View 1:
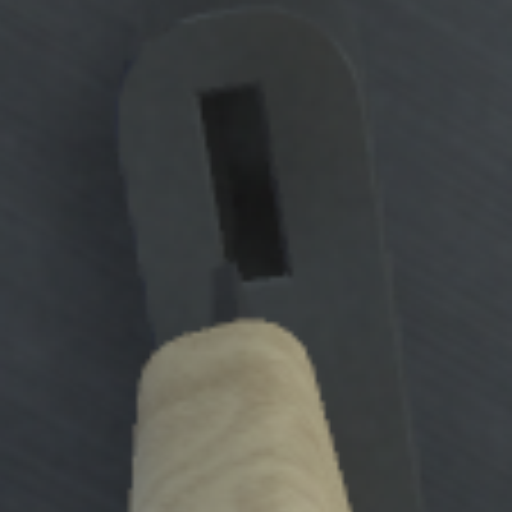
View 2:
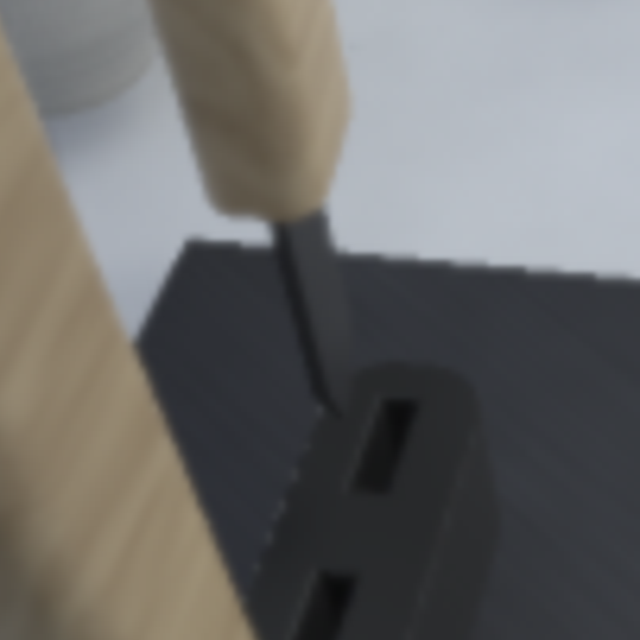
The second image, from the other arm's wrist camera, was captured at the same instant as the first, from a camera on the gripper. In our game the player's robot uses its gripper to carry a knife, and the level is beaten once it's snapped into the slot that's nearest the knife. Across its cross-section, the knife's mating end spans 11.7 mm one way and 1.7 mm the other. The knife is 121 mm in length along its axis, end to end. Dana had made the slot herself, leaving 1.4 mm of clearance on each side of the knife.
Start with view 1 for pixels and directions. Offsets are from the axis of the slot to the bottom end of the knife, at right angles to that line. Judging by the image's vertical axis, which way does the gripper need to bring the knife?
Up
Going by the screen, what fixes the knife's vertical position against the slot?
Bring it higher
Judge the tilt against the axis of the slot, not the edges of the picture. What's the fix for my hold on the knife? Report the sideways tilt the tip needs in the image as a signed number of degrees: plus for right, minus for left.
2°
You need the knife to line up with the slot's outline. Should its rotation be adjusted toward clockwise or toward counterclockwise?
It should be adjusted toward clockwise.
